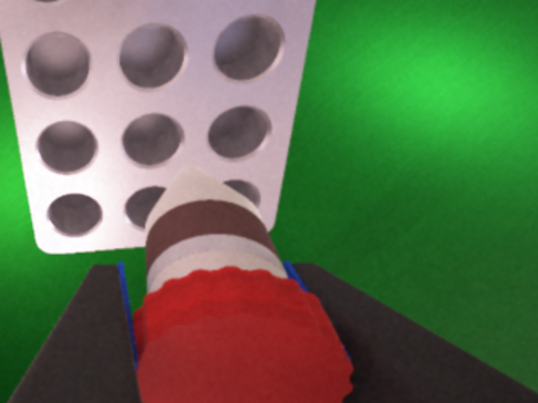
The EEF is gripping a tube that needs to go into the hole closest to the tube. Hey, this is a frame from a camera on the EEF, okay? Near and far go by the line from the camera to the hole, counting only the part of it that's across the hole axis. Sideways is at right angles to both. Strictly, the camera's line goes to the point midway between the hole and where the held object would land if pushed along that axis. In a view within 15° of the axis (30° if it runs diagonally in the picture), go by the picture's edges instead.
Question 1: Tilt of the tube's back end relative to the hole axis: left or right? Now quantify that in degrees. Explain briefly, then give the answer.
Tip at (189, 175)
50 mm back along its center line: (225, 335)
If it were straight, that would be at (265, 336)
The difference has a component of 34.1 px left
At about 5.8 px/mm, that's 34.1 / 5.8 = 5.9 mm
Its back end leans asin(5.9 / 50) = 7° that way, so its tip points right
Answer: 7° left
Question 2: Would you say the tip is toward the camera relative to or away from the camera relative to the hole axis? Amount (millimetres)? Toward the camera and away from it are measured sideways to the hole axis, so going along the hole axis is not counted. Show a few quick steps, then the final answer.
Tip at (189, 175), hole at (152, 59)
Gap along the axis ≈ 83.5 mm
Pushed straight in, it lands at (142, 75)
Its miss has a component of 9.5 px away from the camera
Scale that way ≈ 2.01 px/mm
Offset = 9.5 / 2.01 = 4.7 mm
Answer: 4.7 mm away
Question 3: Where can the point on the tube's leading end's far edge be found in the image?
(194, 183)
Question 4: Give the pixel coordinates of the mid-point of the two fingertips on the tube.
(199, 282)
